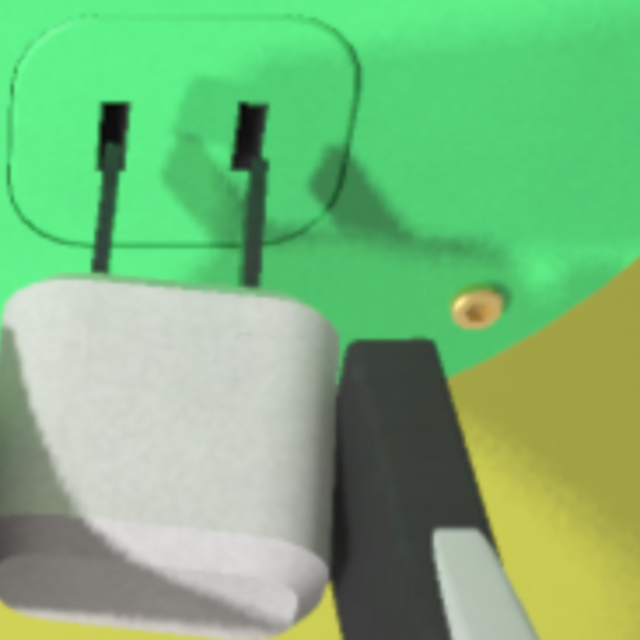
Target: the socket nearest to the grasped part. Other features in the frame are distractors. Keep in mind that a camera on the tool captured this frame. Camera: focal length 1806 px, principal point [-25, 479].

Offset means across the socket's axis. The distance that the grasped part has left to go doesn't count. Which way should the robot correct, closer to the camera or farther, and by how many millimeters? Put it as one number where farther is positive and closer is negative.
+2.7 mm
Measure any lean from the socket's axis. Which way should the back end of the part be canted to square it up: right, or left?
It should be canted right.
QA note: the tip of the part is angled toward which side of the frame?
Right
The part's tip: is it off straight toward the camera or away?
Toward, by 16°.
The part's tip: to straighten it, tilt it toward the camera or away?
Away, by 16°.
